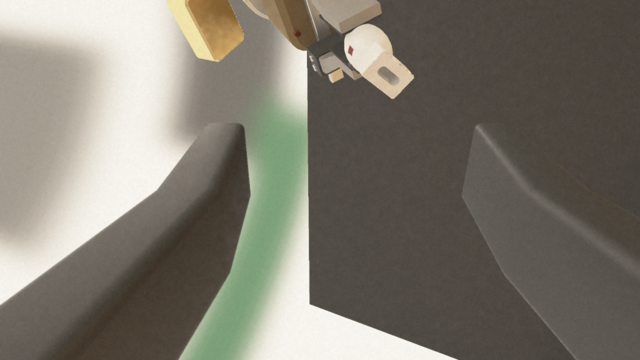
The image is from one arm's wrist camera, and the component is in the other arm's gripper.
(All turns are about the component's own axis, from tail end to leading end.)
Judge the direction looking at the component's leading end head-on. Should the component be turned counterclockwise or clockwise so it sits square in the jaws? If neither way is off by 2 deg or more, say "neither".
Clockwise

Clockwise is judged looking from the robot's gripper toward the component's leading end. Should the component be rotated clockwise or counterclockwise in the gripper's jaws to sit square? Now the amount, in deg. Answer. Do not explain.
31 deg counterclockwise

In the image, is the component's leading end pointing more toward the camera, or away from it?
Toward

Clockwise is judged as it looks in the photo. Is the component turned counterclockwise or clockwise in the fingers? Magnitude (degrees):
31 deg counterclockwise
